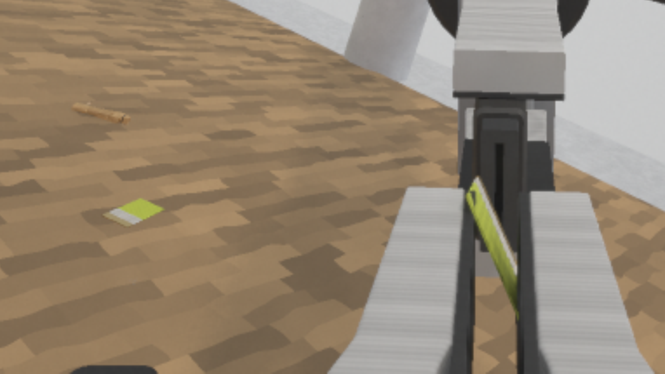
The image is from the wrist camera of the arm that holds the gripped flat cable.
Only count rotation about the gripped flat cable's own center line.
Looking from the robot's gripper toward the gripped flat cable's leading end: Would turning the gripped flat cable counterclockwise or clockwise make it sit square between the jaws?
clockwise

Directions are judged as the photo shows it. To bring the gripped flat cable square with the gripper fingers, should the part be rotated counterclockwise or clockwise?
clockwise

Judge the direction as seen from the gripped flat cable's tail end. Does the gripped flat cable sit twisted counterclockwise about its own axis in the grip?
yes

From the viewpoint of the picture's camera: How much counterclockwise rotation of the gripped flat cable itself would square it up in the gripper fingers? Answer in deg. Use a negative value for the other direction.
-26
